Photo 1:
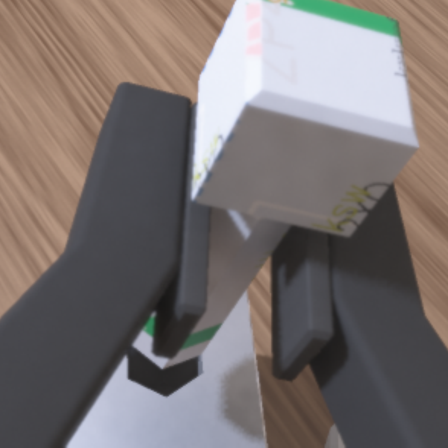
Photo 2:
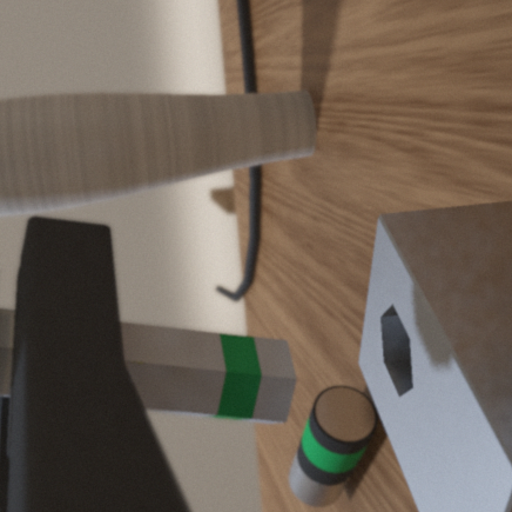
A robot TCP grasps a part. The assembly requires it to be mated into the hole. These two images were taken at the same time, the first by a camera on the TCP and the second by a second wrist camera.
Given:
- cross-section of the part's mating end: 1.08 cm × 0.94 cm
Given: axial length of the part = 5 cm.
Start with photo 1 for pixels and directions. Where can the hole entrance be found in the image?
(164, 355)
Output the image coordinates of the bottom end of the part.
(165, 326)
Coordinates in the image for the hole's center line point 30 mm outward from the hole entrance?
(163, 233)
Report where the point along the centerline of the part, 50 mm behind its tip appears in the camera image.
(332, 53)
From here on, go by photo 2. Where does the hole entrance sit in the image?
(396, 350)
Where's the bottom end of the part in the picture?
(277, 382)
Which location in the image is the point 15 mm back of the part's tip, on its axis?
(154, 369)
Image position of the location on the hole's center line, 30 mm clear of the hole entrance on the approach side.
(145, 372)
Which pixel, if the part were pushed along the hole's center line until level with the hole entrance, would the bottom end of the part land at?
(406, 371)
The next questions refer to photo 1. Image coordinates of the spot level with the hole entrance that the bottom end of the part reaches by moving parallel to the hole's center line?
(166, 379)
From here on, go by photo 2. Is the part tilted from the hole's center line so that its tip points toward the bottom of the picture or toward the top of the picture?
down
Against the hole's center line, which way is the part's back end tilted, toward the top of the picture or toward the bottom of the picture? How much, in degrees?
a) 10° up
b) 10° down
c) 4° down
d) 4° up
a
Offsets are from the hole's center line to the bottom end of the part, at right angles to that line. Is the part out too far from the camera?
No
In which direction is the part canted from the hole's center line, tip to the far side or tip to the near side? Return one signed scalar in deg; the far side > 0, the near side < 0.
13
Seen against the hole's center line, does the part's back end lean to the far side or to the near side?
near side
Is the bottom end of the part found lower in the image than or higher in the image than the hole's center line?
lower
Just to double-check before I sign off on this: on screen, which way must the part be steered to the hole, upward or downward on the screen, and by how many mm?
Upward, 2.5 mm
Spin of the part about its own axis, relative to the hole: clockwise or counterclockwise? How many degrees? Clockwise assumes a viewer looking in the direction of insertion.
clockwise, 7°
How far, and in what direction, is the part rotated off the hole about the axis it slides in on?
7 degrees clockwise
